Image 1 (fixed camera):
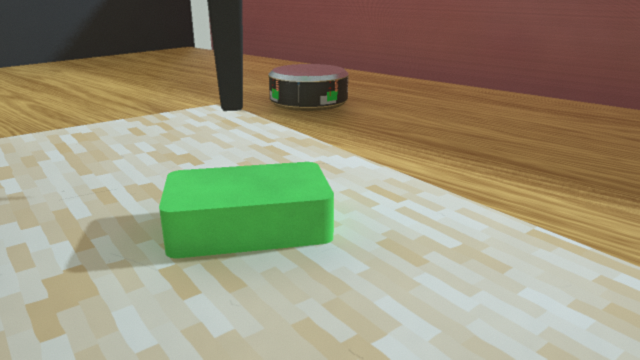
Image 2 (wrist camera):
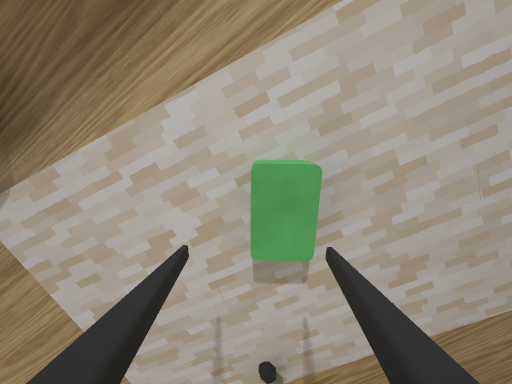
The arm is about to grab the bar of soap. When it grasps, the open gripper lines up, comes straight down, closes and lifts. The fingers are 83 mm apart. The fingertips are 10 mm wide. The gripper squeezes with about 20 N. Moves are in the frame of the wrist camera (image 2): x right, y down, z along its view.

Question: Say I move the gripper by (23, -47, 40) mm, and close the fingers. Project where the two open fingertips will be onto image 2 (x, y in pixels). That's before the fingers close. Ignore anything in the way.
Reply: (233, 177) and (336, 179)

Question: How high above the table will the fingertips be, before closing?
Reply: 17 mm

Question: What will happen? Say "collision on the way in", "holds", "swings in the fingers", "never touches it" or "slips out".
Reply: holds

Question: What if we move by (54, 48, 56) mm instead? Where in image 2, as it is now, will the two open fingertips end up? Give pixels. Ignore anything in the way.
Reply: (270, 287) and (365, 288)

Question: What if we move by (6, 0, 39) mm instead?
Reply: (211, 236) and (315, 238)
